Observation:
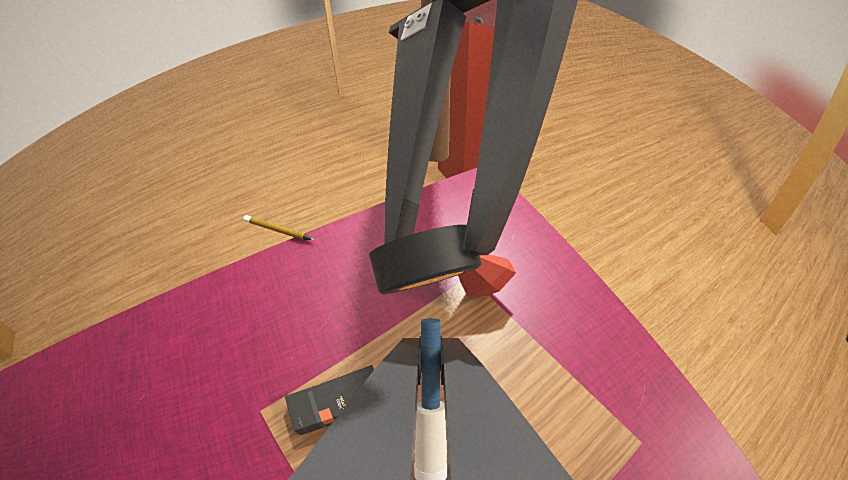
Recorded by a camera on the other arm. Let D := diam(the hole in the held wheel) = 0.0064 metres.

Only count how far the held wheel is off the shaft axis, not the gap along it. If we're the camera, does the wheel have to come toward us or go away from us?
toward us

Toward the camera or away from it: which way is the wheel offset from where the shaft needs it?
Away

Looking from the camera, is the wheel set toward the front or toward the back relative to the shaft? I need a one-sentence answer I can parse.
It is set toward the back.

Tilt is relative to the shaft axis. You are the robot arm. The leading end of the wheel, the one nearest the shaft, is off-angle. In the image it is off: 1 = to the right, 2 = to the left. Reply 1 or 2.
1

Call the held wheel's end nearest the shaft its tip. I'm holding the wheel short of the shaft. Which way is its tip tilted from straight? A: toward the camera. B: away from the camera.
A

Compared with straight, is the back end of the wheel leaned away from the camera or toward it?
Away from the camera

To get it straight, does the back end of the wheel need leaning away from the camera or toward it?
Toward the camera
